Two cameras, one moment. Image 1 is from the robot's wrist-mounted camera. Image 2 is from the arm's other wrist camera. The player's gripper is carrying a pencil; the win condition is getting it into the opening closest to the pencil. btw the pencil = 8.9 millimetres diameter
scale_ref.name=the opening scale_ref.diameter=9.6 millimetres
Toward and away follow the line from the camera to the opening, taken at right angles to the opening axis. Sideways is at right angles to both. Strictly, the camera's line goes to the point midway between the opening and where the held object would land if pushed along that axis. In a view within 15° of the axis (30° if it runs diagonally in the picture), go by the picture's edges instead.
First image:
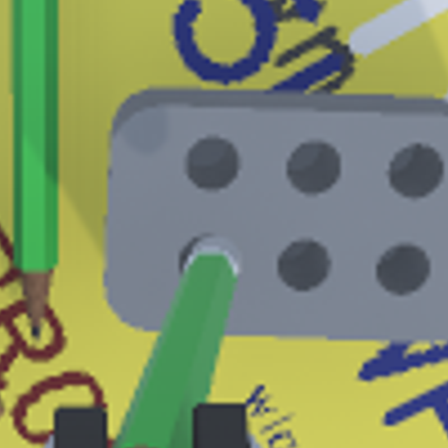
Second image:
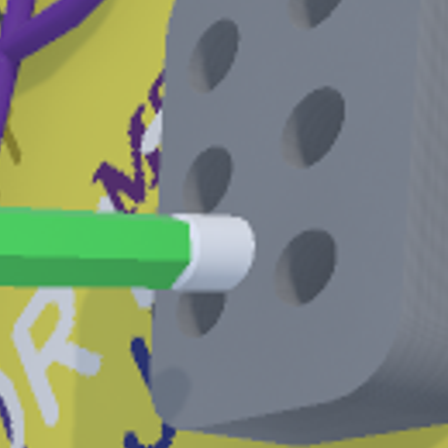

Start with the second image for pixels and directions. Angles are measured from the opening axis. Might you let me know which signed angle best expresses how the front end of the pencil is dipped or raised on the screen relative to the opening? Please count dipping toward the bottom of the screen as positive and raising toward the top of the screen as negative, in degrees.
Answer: -8°
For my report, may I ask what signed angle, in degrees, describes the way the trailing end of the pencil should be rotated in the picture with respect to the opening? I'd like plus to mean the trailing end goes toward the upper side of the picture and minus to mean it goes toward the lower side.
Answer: +8°
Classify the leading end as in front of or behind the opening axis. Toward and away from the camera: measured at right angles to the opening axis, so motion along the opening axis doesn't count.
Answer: behind
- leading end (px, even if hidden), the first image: (215, 260)
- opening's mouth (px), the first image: (205, 261)
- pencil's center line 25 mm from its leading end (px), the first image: (202, 298)
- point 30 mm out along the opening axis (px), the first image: (218, 311)
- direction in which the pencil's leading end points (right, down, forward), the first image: [0.21, -0.31, 0.93]
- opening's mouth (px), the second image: (303, 268)
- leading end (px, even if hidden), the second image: (232, 254)
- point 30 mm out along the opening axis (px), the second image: (128, 221)
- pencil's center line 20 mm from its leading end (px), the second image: (111, 250)
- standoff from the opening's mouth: 9.9 mm
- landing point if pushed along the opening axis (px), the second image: (285, 268)
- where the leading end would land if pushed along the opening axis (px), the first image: (211, 245)
